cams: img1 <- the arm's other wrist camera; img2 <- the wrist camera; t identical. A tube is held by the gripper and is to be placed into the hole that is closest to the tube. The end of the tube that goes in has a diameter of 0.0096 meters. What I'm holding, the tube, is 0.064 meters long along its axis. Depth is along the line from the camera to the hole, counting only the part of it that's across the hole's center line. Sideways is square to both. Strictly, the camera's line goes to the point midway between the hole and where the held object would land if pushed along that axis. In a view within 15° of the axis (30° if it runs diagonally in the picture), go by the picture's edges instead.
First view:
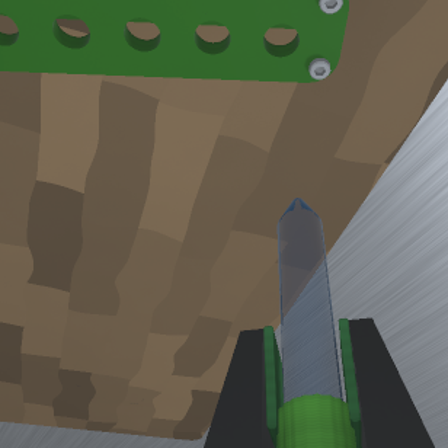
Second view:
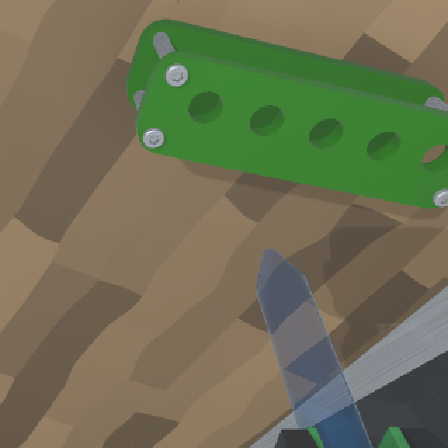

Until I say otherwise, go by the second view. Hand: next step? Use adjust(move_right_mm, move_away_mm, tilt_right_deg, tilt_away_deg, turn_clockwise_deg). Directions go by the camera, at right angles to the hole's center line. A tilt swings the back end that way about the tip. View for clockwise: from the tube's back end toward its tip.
adjust(1.5, -0.8, 5, -8, 0)
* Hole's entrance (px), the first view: (281, 41)
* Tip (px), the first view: (297, 202)
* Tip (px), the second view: (269, 252)
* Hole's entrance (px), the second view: (205, 107)
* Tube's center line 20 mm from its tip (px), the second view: (298, 337)
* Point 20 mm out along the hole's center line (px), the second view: (222, 141)
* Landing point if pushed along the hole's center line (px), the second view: (202, 112)
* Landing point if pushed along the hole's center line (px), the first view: (283, 35)
